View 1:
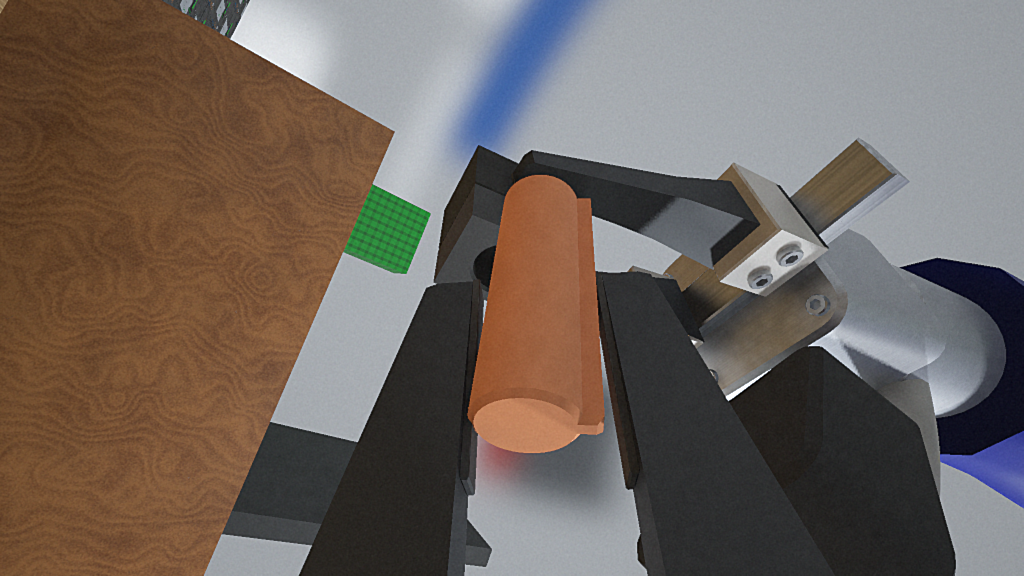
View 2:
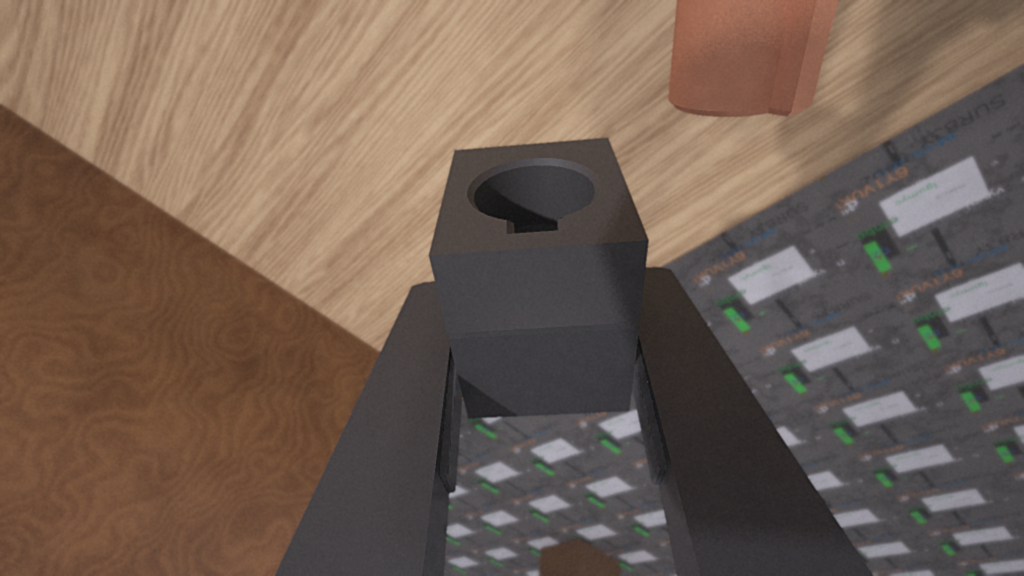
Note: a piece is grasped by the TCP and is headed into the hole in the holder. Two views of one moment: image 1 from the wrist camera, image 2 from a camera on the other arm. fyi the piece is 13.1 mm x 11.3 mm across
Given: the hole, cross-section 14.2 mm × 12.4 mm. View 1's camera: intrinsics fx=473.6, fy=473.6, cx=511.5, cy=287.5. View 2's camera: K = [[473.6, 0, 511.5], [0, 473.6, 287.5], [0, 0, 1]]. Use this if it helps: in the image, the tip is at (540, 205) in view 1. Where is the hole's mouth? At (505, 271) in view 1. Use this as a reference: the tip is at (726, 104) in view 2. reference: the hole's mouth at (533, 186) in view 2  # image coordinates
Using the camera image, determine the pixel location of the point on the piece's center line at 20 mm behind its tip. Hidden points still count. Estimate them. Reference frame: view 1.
(534, 296)
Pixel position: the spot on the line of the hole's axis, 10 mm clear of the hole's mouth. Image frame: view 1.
(505, 310)
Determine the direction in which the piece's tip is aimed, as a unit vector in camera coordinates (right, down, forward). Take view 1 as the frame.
[0.08, -0.69, 0.72]
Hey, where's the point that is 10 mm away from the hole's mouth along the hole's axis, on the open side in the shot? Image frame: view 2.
(526, 84)
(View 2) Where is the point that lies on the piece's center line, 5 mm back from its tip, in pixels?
(735, 47)
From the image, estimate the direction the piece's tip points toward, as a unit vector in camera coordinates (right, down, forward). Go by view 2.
[0.09, 0.83, 0.55]
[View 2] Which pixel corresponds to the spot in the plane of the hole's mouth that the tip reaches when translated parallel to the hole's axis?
(717, 154)
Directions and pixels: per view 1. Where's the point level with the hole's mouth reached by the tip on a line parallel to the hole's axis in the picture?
(539, 185)
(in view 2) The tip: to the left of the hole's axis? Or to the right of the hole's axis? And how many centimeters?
1.8 cm right
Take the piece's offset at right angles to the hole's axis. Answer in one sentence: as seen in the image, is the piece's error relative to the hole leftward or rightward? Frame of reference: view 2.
Its error is rightward.
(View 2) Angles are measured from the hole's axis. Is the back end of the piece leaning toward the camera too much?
No
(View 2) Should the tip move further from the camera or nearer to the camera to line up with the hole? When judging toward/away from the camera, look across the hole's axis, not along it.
Nearer
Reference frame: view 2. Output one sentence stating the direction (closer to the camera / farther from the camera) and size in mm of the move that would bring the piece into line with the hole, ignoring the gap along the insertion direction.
Move it 8 mm closer to the camera.
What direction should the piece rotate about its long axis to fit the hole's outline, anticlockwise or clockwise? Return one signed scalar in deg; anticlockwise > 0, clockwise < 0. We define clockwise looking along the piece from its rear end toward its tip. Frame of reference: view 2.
-32.4
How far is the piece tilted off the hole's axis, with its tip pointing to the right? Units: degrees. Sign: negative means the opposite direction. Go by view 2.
1.3
